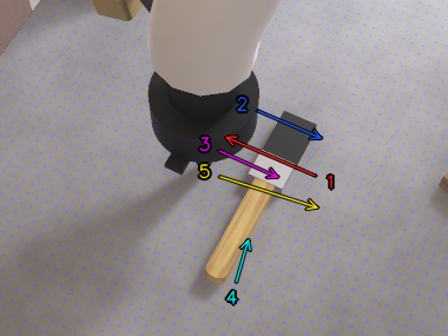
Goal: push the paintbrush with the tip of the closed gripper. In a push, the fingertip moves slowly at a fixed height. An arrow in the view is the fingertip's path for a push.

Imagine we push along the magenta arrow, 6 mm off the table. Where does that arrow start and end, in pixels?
From (219, 150) to (277, 176)

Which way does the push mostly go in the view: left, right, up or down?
right

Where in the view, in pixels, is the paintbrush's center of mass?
(263, 186)

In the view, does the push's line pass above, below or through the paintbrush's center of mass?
Above it

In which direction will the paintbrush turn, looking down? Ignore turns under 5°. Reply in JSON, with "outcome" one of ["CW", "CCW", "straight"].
{"outcome": "CW"}
